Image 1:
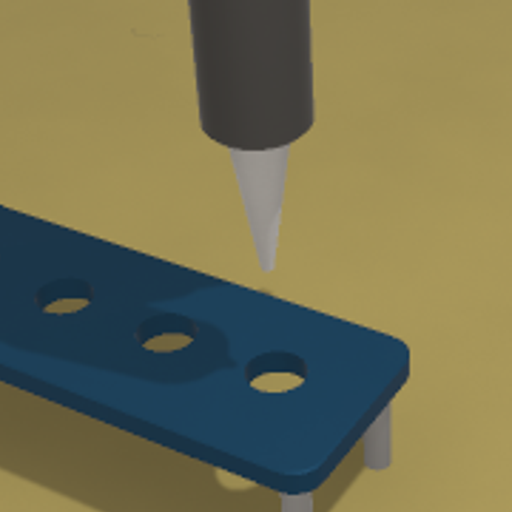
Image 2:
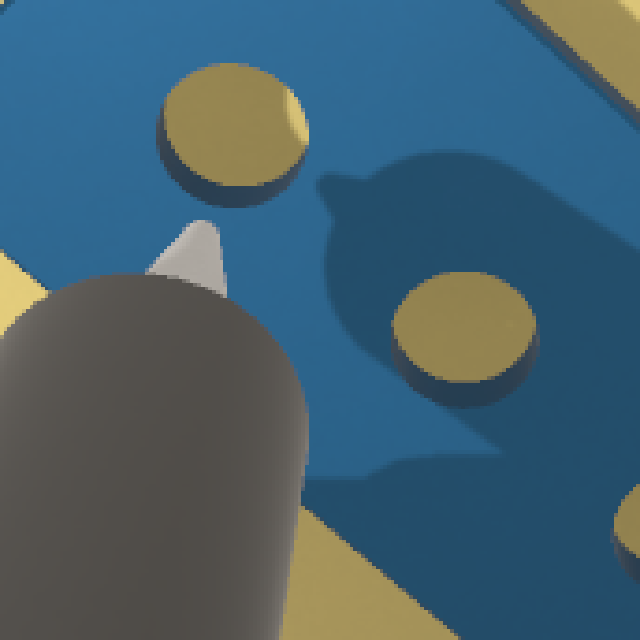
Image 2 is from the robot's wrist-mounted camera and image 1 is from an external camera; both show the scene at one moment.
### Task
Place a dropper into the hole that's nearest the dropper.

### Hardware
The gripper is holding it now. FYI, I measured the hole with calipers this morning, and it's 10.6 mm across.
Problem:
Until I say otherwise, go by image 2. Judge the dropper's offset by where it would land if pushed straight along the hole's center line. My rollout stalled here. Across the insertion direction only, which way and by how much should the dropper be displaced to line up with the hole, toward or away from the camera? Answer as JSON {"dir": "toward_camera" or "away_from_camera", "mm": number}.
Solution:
{"dir": "away_from_camera", "mm": 1}

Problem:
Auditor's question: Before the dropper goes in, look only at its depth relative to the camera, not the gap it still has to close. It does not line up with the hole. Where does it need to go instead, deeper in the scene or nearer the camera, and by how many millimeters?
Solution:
Deeper in the scene, 1 mm

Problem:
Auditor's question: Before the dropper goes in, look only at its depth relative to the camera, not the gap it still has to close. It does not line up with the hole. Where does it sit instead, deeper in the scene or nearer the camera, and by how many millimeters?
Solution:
Nearer the camera, 1 mm
